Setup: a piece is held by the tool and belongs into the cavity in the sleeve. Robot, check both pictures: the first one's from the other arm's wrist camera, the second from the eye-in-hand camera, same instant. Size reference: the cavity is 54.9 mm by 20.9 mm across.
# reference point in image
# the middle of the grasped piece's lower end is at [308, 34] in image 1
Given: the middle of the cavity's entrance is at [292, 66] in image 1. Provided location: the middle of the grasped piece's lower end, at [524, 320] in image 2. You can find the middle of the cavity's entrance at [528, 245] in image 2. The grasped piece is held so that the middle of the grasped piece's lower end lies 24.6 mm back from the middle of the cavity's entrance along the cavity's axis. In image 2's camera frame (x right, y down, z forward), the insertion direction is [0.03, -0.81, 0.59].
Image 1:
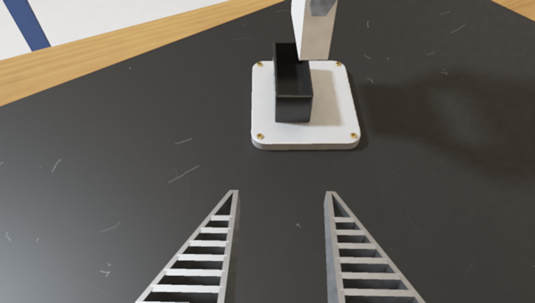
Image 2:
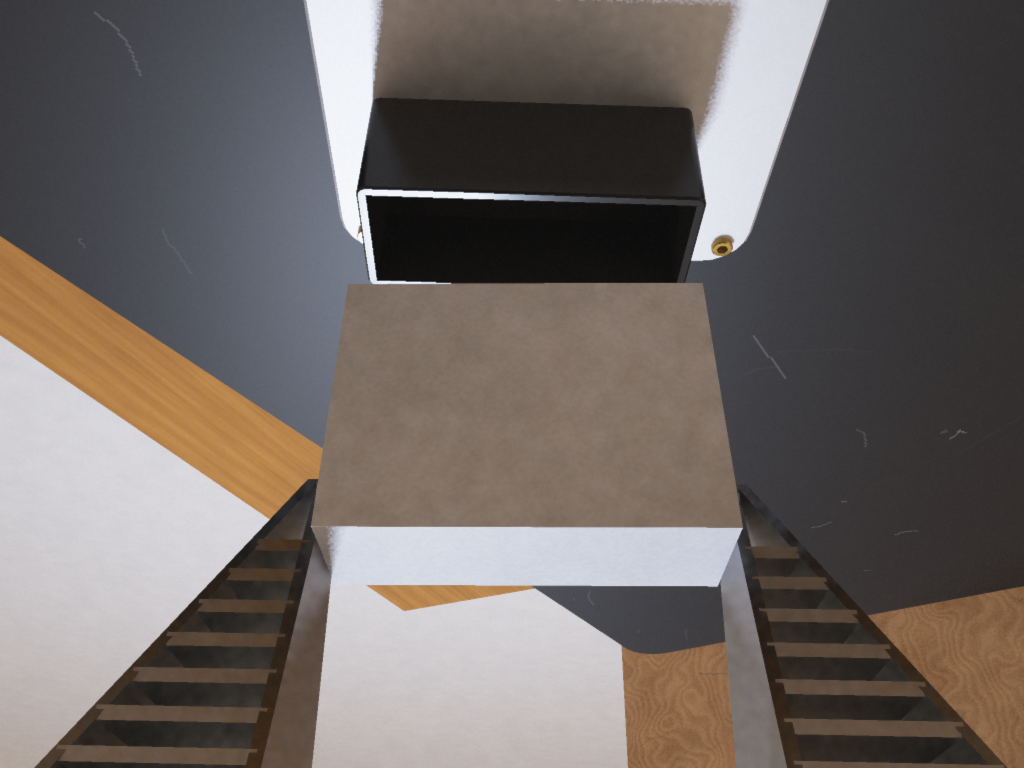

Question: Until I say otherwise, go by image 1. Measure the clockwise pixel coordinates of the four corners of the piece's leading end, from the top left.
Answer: [291, 12], [316, 11], [327, 59], [299, 60]
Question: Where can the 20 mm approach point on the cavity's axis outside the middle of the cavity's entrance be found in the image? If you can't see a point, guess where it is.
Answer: [293, 41]
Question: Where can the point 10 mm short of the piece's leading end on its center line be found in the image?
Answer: [309, 19]
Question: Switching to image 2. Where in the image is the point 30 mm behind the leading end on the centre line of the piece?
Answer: [525, 495]
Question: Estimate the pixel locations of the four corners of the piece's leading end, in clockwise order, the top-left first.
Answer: [348, 283], [702, 282], [685, 354], [364, 355]
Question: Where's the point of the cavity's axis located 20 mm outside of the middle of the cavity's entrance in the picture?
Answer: [527, 334]
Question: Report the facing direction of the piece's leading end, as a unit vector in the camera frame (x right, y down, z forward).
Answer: [0.01, -0.80, 0.60]
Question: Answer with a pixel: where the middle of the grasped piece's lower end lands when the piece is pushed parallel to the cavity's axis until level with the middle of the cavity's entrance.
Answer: [526, 207]
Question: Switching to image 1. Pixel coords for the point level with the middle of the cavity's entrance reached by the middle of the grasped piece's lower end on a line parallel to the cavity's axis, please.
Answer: [305, 66]
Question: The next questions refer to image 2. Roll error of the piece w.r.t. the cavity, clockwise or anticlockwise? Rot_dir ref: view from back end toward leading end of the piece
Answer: anticlockwise
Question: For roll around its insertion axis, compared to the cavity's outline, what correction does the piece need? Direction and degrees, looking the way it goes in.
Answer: Clockwise 2°
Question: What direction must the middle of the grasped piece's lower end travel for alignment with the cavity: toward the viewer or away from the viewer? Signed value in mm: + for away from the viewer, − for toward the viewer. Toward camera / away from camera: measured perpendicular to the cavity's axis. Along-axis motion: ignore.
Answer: 9
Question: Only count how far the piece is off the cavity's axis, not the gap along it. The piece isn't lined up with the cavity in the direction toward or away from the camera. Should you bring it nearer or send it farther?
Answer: Farther
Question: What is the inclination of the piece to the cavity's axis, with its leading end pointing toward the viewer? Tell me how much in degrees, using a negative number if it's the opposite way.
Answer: 0
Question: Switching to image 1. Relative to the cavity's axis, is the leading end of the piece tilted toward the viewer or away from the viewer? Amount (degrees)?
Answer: away, 1°
